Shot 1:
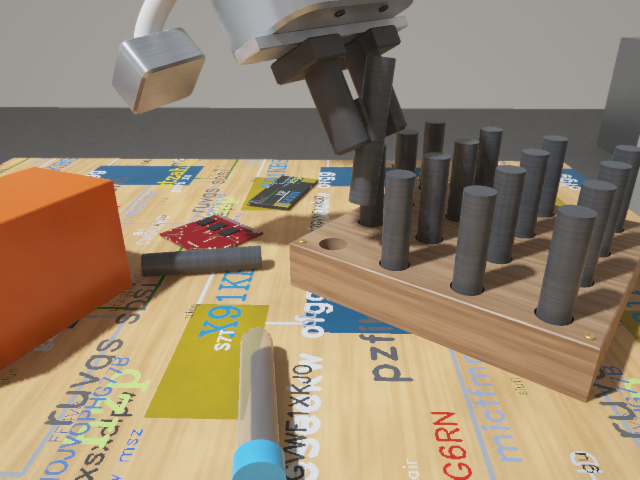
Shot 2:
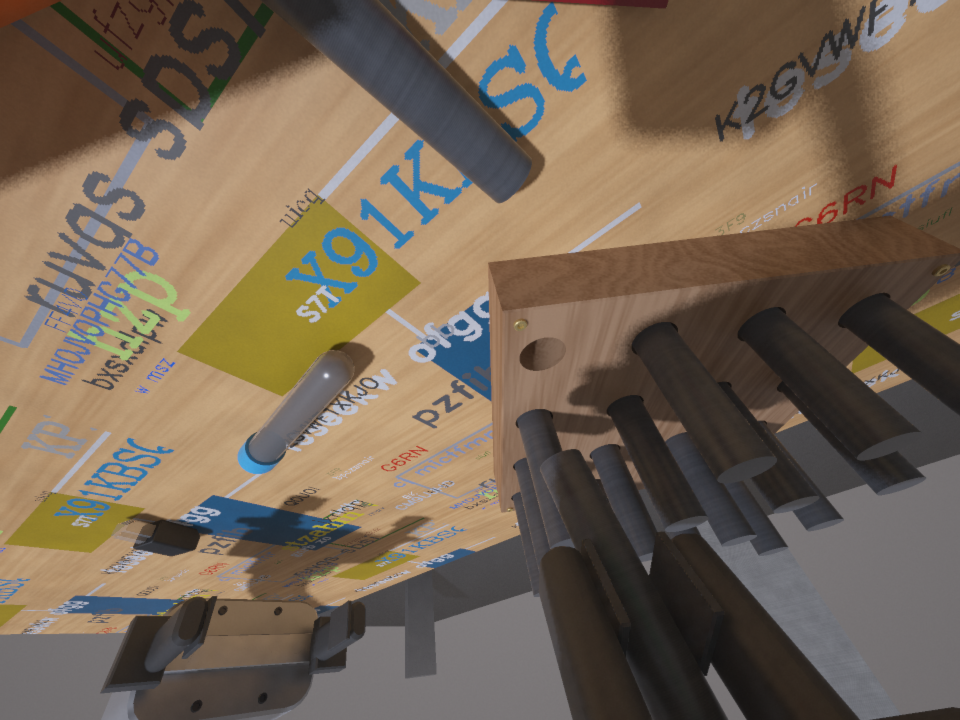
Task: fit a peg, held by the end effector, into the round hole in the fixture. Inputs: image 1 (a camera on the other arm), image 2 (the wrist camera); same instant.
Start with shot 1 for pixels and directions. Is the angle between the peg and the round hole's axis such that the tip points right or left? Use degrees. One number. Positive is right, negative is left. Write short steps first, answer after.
Tip at (362, 202)
50 mm back along its center line: (374, 105)
If it were straight, that would be at (365, 106)
The difference has a component of 9.9 px right
At about 2.02 px/mm, that's 9.9 / 2.02 = 4.9 mm
Its tail end leans asin(4.9 / 50) = 6° that way, so its tip points left
=> -6
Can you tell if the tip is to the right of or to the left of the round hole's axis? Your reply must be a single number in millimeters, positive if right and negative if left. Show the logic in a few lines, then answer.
Tip at (362, 202), round hole at (333, 244)
Gap along the axis ≈ 30.5 mm
Pushed straight in, it lands at (360, 253)
Its miss has a component of 27.3 px right
Scale that way ≈ 1.76 px/mm
Offset = 27.3 / 1.76 = 15.5 mm
=> 15.5
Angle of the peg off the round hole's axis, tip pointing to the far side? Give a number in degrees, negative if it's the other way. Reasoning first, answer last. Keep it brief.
If it were straight, the peg would be seen about 69° from end-on
It's seen about 76° from end-on
Its tail end leans 76 - 69 = 7° to the far side, so its tip points to the near side
=> -7
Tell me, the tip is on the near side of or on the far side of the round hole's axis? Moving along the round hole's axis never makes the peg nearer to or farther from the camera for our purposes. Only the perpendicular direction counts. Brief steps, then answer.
Shot 1: tip at (362, 202), round hole at (333, 244)
Shot 2: tip at (560, 461), round hole at (542, 354)
Let g be the gap along the axis, d the offset away from shot 1's camera, and s the offset to the right in shot 1
s ≈ 15.5 mm
In shot 1 it looks 22.5 mm out along the axis: 0.9 g + 0.43 d - 0.01 s = 22.5
In shot 2 it looks -6.7 mm across the axis (right is positive): 0.96 d + 0.27 s = -6.7
Solving: g = 30.6 mm, d = -11.3 mm
=> Near side
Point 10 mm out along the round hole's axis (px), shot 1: (333, 228)
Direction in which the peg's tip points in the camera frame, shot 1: [-0.10, 0.94, 0.32]
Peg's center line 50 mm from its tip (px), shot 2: (653, 648)
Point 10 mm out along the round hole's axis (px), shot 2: (550, 376)
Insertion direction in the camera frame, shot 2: [-0.15, -0.72, 0.68]
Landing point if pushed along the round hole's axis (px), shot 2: (536, 389)
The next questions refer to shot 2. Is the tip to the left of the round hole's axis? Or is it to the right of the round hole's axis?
Left
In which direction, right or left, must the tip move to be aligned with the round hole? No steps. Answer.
Right
